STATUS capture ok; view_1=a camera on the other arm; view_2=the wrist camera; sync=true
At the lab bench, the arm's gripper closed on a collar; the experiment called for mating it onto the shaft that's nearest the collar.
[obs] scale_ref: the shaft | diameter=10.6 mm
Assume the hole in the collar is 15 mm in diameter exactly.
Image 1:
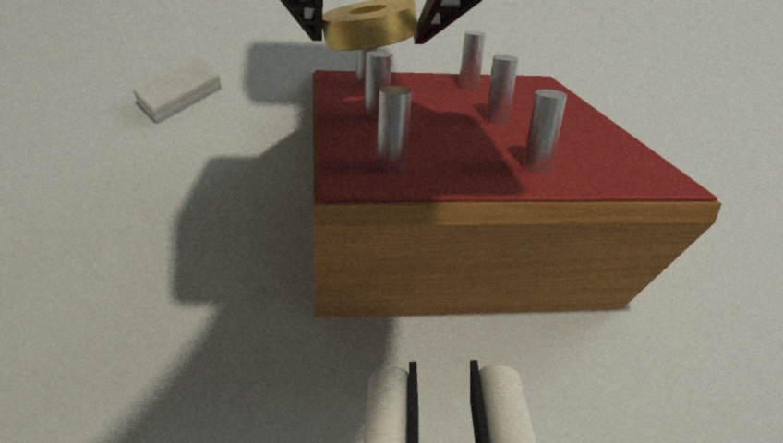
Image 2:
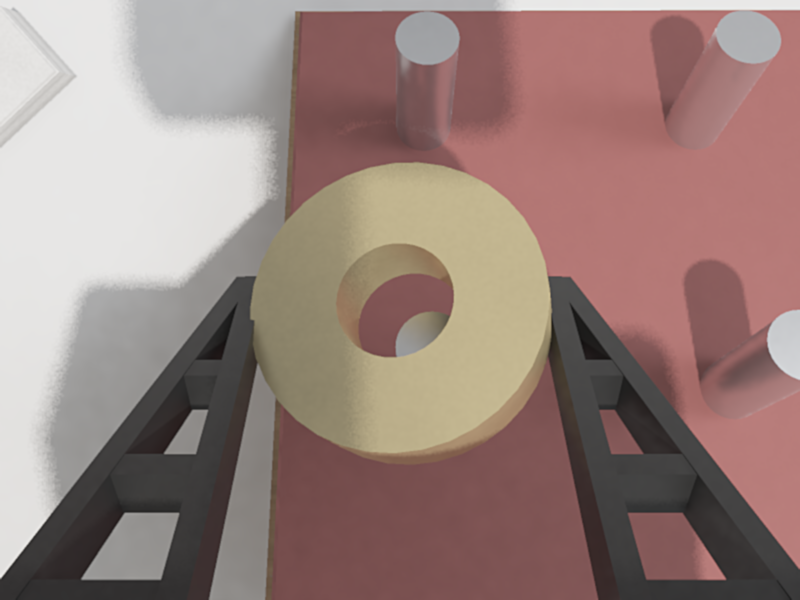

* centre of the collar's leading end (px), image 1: (372, 37)
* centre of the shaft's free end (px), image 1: (379, 53)
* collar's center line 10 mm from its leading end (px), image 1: (367, 11)
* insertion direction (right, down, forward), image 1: [-0.05, 0.88, 0.47]
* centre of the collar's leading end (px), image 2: (411, 324)
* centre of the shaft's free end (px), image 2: (432, 346)
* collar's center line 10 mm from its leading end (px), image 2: (395, 301)
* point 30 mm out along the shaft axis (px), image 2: (442, 268)
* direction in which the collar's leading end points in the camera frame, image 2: [0.20, 0.32, 0.93]
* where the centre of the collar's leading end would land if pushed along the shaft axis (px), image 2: (410, 337)
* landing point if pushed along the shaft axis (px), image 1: (371, 52)
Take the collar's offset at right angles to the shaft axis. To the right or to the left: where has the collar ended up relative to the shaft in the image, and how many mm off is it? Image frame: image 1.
To the left, 3.2 mm
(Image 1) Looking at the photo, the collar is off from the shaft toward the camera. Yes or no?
No
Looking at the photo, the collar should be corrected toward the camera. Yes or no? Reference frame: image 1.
Yes
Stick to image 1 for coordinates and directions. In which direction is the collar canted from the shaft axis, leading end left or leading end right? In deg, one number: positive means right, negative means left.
11.5
